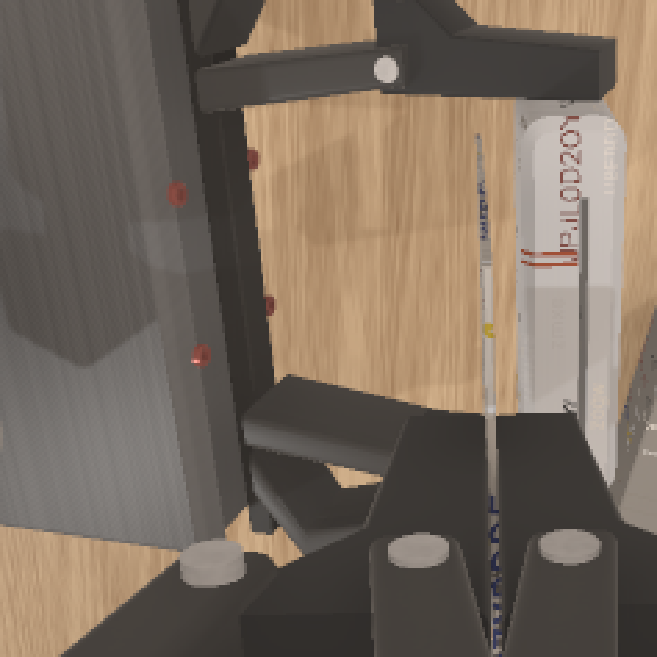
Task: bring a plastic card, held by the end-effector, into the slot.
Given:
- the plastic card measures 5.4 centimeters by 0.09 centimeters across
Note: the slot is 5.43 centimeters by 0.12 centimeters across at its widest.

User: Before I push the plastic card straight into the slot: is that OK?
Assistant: Not yet. Tilt the plastic card's tail end 3.5° further from the camera, pivoting on its leading end. Shift the plastic card 16 mm to the right and 13 mm further from the camera. Then guide it straight in.
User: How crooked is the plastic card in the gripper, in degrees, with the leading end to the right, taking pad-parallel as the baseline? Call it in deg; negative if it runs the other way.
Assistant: -0.6
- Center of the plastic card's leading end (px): (483,295)
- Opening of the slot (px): (582,349)
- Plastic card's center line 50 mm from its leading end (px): (488,401)
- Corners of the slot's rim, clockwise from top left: (581,205), (588,205), (584,476), (577,477)
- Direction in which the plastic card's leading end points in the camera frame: [-0.04, -0.38, 0.93]
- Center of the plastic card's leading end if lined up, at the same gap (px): (583,353)
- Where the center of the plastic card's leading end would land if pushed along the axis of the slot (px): (482,291)
